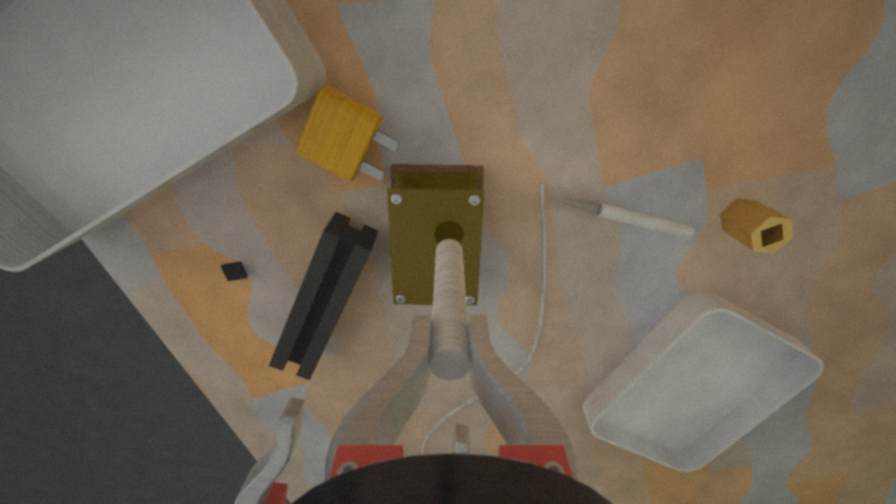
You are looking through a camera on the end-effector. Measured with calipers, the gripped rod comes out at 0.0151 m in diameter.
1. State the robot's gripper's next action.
It's lined up and straight, so push it straight in.

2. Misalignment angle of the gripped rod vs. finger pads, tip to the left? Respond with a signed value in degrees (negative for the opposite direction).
0
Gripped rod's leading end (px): [449, 251]
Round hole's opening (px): [449, 234]
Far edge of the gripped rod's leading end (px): [449, 262]
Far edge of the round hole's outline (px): [449, 248]
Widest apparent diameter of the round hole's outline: 30 px
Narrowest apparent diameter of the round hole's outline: 27 px
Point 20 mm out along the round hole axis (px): [449, 249]
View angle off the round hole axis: 25°
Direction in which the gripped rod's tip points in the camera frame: [0.00, -0.46, 0.89]
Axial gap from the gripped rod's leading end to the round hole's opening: 21.8 mm
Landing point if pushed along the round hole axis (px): [449, 234]
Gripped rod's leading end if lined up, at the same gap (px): [449, 251]
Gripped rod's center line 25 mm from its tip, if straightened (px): [449, 273]
